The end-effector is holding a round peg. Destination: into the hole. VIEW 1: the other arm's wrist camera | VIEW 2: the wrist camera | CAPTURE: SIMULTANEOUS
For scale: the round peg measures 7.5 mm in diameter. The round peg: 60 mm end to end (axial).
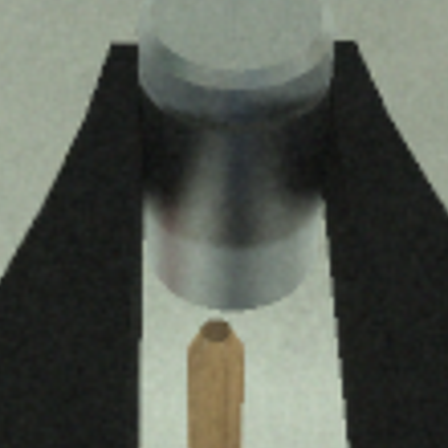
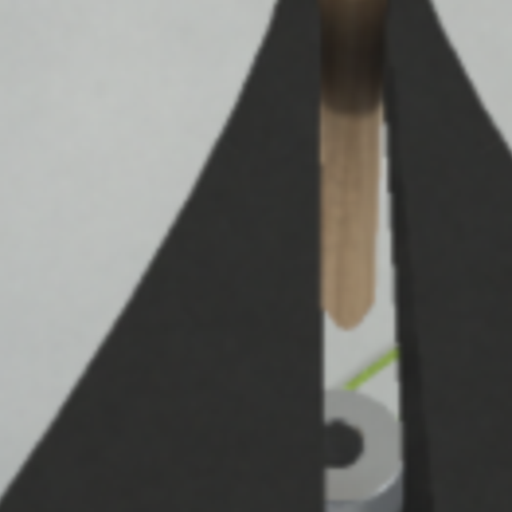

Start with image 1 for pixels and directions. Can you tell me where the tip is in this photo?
(216, 330)
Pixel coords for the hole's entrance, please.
(231, 246)
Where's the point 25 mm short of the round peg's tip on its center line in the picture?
(215, 442)
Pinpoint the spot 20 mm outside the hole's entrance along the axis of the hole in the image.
(229, 353)
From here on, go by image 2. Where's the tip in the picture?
(346, 318)
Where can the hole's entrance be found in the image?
(336, 443)
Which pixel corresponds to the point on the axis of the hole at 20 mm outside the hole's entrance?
(337, 350)
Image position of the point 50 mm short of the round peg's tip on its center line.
(352, 16)
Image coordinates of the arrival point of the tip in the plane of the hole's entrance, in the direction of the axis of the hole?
(345, 416)
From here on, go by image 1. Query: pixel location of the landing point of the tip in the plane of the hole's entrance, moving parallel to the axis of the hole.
(217, 218)
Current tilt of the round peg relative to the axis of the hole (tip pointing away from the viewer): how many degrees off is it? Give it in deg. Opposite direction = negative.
0
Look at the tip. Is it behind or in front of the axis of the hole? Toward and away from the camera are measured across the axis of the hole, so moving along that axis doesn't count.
Behind
